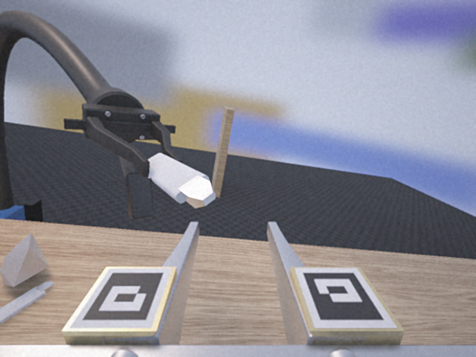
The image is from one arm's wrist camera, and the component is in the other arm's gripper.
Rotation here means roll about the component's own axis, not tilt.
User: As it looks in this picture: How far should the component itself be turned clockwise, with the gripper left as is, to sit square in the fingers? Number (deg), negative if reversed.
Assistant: 30

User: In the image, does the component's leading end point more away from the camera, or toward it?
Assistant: toward
